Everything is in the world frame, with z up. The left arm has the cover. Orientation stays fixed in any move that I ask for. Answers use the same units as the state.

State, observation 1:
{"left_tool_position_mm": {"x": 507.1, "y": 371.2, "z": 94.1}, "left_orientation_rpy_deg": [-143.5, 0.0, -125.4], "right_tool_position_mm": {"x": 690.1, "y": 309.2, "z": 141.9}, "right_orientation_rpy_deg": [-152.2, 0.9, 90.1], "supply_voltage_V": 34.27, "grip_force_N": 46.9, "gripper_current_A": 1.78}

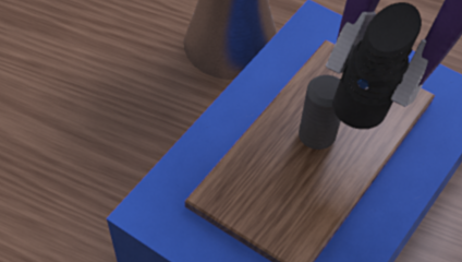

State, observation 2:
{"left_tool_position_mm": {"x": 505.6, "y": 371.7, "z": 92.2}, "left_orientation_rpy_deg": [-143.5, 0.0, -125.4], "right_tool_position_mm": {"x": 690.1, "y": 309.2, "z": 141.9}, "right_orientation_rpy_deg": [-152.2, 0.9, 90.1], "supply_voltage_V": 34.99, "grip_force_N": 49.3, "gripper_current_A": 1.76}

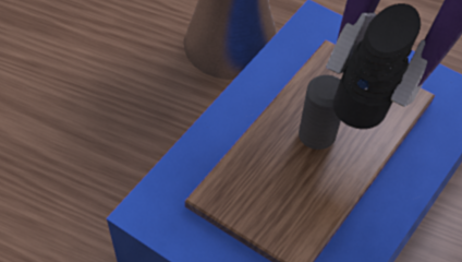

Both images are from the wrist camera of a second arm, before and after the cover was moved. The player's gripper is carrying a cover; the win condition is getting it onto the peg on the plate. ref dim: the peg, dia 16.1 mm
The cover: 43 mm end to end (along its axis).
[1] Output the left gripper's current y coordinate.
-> 371.7

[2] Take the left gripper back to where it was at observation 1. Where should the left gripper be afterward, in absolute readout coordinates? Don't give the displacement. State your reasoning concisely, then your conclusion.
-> Now at {"x": 505.6, "y": 371.7, "z": 92.2}
Move by {"x": 1.5, "y": -0.5, "z": 1.9}
x: 505.6 + 1.5 = 507.1
y: 371.7 - 0.5 = 371.2
z: 92.2 + 1.9 = 94.1
Answer: {"x": 507.1, "y": 371.2, "z": 94.1}
